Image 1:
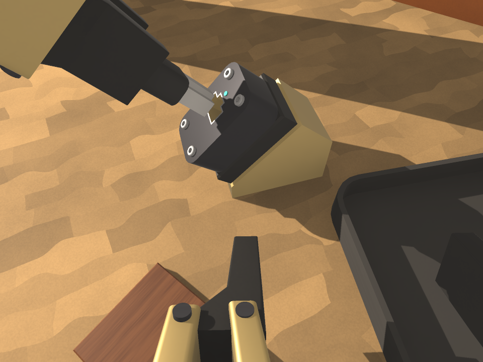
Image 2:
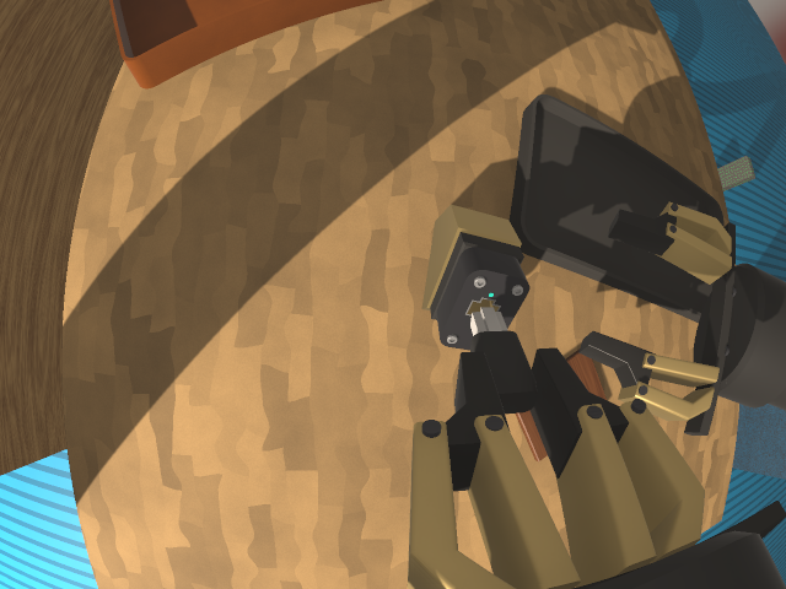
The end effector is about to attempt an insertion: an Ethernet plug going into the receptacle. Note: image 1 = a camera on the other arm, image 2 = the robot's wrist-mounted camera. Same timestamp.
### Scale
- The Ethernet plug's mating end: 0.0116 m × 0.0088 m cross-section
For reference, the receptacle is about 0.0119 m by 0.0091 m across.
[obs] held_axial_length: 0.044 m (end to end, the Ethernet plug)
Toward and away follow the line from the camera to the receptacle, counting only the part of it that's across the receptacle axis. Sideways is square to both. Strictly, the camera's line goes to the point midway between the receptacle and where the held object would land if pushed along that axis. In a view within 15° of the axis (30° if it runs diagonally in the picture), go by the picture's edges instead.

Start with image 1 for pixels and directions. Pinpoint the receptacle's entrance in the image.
(213, 107)
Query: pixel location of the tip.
(204, 103)
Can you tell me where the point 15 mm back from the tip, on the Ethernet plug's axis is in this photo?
(176, 86)
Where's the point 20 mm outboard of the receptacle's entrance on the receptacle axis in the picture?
(173, 88)
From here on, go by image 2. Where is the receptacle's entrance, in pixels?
(483, 310)
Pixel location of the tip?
(485, 318)
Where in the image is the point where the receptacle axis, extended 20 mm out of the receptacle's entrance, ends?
(492, 345)
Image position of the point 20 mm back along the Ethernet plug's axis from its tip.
(496, 351)
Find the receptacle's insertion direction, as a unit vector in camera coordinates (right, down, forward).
[-0.01, -0.62, 0.78]
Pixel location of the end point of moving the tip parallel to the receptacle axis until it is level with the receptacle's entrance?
(483, 310)
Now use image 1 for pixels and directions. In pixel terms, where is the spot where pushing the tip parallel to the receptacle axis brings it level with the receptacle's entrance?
(213, 107)
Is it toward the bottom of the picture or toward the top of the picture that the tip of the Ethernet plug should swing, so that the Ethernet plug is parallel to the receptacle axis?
Up
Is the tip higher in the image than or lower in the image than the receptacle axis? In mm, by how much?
0.1 mm lower
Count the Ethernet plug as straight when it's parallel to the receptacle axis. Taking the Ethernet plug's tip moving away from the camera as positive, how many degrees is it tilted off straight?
2°
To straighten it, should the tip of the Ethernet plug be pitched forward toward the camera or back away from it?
The tip should be pitched forward toward the camera.
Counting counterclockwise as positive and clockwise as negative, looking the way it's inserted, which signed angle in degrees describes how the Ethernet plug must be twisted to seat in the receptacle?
-14°
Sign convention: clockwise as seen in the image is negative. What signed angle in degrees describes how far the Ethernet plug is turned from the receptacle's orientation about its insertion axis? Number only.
14
